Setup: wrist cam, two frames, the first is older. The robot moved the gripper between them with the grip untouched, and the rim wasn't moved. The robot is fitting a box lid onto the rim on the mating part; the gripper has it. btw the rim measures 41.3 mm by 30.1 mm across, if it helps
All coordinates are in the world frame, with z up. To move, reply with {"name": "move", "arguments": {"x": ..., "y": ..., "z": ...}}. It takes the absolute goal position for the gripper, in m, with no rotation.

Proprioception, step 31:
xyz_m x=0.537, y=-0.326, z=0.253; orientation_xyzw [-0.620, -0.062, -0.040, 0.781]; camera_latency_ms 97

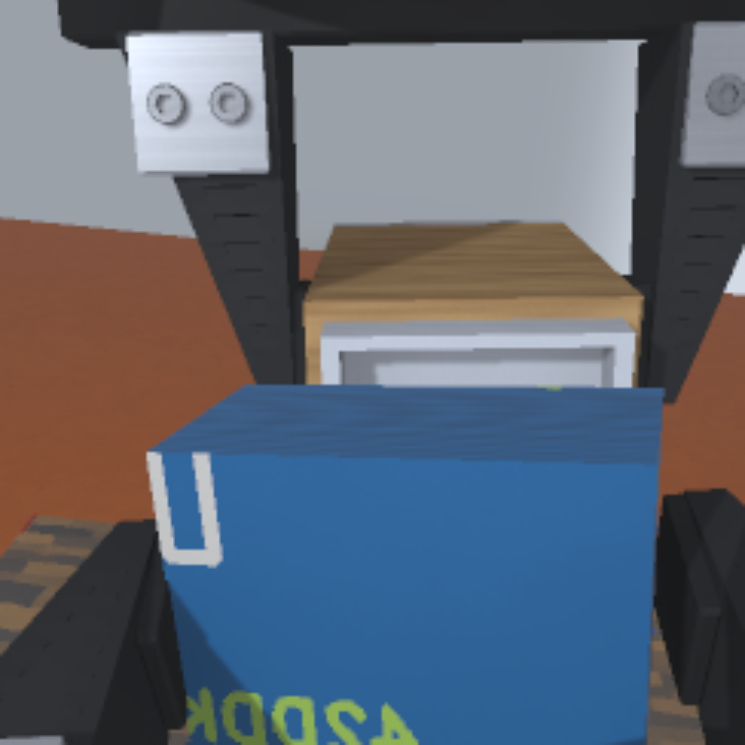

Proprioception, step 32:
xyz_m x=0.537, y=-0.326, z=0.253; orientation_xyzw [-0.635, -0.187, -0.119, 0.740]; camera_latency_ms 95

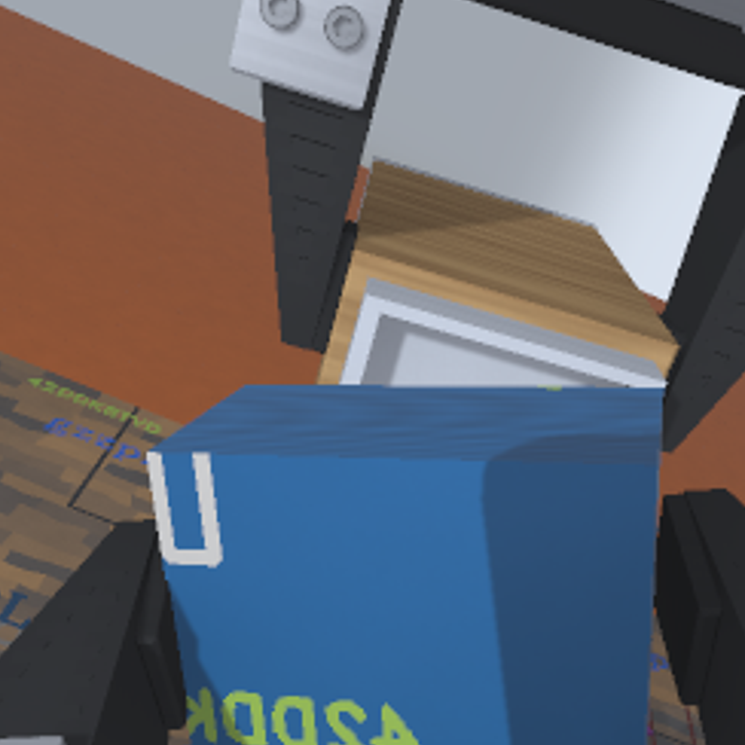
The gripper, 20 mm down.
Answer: {"name": "move", "arguments": {"x": 0.537, "y": -0.326, "z": 0.233}}
